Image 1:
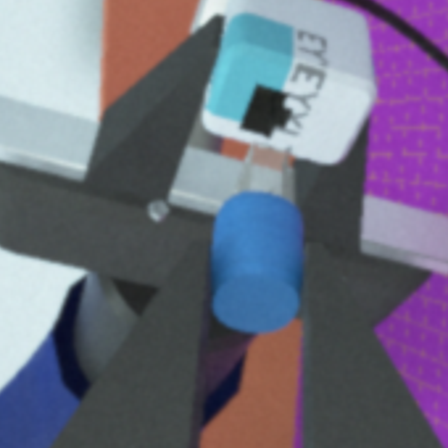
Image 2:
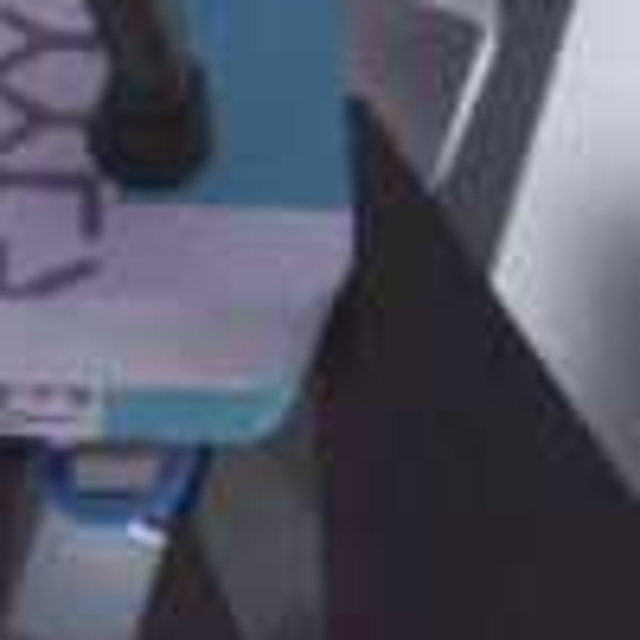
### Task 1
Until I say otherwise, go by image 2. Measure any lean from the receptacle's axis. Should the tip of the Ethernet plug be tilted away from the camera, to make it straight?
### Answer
Yes
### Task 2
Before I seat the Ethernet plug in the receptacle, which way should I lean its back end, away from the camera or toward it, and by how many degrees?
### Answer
Toward the camera, by 5 degrees.
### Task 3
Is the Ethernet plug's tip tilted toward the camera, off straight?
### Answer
Yes.
